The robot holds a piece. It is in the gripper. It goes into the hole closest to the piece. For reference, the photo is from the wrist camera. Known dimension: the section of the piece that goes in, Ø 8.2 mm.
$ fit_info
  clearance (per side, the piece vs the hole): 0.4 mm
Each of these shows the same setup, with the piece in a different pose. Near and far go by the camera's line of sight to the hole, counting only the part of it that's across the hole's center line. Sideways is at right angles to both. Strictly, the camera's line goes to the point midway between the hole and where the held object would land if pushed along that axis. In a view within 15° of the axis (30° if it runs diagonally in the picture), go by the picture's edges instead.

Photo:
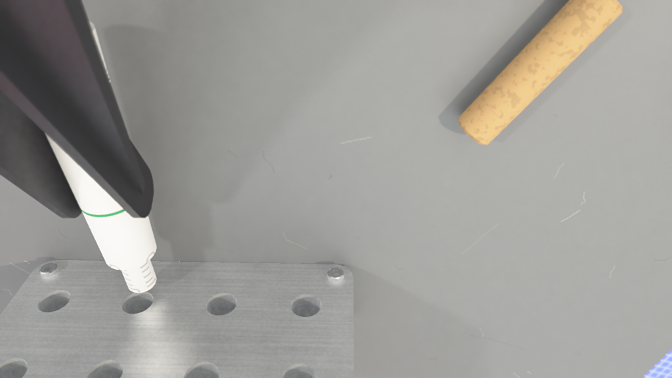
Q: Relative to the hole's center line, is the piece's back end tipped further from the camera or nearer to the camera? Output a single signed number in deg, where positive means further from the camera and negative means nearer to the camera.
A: -3
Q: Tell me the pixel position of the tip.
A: (142, 282)

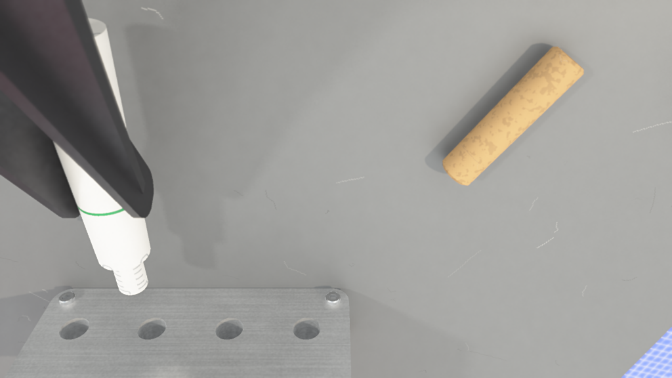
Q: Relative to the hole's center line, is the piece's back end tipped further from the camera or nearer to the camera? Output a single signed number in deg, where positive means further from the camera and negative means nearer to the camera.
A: -2
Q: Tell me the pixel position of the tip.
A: (133, 285)

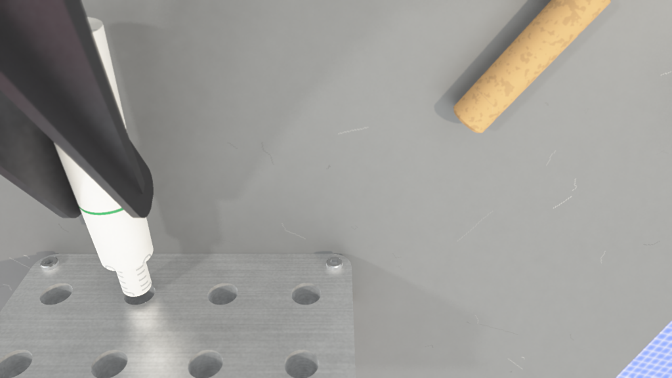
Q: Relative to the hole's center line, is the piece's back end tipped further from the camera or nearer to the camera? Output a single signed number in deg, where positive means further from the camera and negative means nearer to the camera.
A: 0
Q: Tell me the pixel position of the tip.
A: (137, 286)

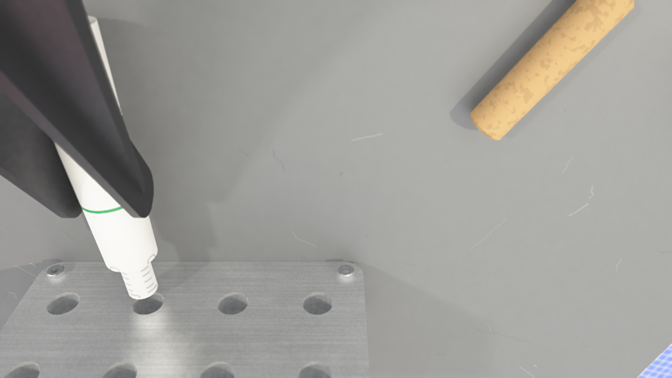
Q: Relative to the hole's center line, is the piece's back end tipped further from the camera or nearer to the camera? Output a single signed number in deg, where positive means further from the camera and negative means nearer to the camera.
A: 4
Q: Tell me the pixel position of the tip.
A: (143, 289)

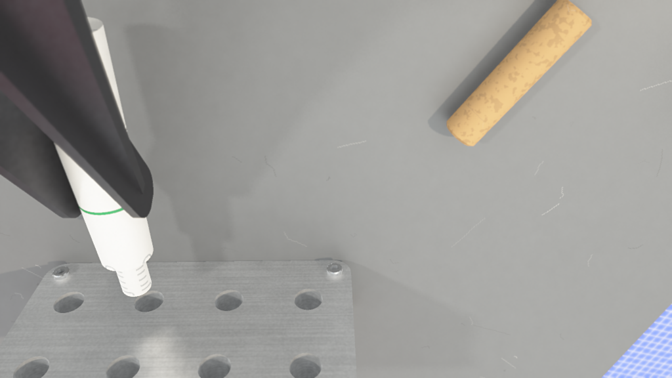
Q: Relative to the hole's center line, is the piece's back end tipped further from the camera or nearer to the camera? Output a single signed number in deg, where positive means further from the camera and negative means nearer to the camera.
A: 0
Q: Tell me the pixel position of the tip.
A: (137, 286)

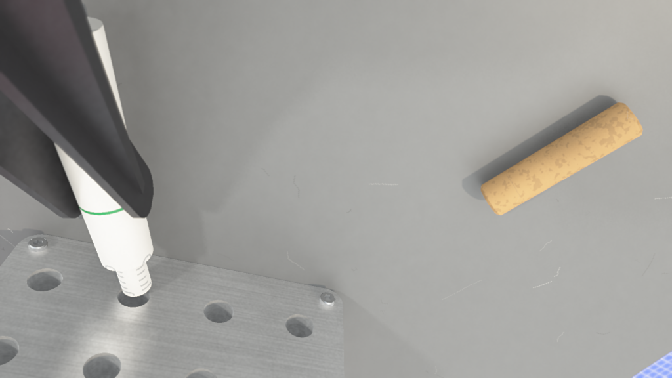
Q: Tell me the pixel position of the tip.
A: (137, 286)

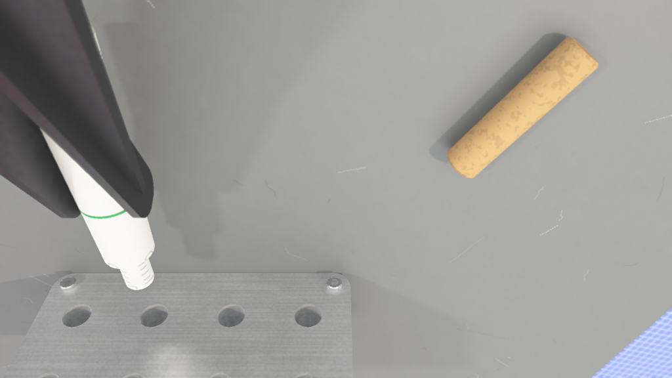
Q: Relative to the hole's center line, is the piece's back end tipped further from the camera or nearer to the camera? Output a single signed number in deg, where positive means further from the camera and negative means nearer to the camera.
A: -1
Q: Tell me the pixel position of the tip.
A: (140, 279)

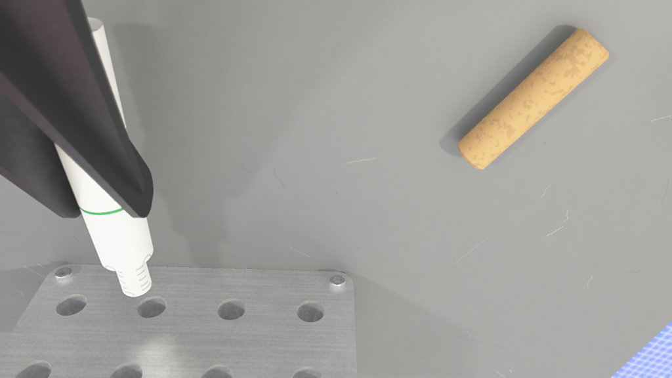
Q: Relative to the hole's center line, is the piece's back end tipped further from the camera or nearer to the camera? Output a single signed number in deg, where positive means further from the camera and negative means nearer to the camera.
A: 2
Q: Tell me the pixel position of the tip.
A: (137, 286)
